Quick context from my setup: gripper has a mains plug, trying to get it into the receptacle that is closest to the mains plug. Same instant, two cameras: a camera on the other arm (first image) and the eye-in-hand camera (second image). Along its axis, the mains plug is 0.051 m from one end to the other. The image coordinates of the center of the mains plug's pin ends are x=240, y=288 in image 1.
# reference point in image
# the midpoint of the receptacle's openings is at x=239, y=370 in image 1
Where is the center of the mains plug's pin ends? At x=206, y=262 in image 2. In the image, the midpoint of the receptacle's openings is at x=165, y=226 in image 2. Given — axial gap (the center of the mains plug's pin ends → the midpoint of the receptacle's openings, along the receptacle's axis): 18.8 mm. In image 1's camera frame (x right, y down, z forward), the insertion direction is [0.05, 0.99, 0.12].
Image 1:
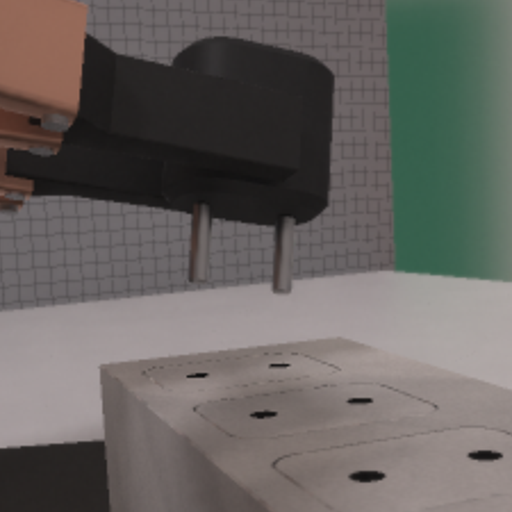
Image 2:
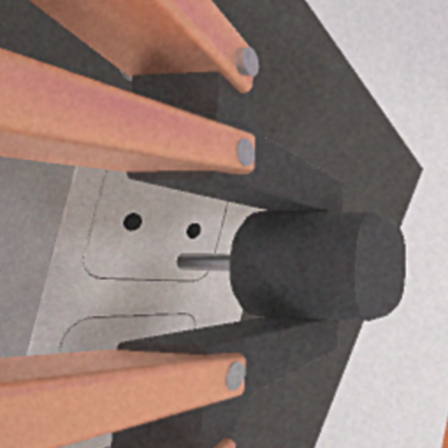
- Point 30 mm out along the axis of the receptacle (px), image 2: x=245, y=251
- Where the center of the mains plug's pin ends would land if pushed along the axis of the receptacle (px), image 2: x=158, y=245
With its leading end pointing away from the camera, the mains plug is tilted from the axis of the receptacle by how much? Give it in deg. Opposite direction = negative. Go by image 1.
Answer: -16
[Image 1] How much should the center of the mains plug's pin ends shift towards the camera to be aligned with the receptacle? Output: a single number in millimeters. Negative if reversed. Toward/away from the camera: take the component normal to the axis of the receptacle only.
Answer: -5.5
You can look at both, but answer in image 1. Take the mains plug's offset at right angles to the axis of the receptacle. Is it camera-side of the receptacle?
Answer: Yes.
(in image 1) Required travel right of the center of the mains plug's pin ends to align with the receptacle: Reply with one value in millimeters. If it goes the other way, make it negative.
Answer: -1.2
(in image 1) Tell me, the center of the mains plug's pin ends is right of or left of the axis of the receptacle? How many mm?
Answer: 1.2 mm right
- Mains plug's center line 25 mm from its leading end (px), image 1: x=247, y=175
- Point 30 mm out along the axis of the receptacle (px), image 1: x=231, y=235
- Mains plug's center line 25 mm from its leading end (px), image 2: x=294, y=264
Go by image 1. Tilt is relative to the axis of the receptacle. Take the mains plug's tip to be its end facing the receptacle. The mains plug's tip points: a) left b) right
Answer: a
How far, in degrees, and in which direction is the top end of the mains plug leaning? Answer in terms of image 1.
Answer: 7° to the right
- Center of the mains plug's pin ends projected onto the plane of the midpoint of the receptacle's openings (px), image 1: x=245, y=375
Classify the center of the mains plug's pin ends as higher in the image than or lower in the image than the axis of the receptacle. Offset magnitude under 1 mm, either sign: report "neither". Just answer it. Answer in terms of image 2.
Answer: Lower
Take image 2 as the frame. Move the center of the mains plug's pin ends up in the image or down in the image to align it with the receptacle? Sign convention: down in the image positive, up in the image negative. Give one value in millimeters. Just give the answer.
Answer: -5.7
